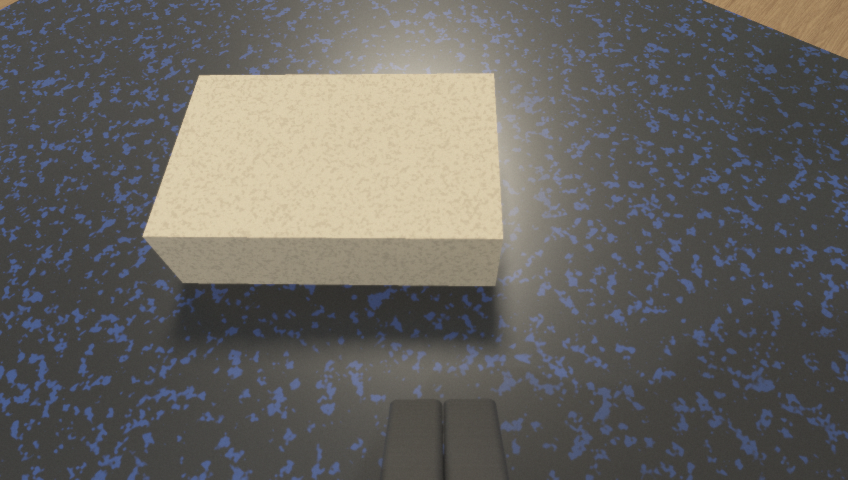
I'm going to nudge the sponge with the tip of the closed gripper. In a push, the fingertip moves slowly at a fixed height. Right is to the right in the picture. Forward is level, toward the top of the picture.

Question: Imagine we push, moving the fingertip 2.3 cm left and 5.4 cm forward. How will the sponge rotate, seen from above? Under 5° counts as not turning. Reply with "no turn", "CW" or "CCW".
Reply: no turn

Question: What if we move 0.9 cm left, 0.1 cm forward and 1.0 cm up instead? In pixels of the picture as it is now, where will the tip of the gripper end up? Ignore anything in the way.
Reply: (402, 407)
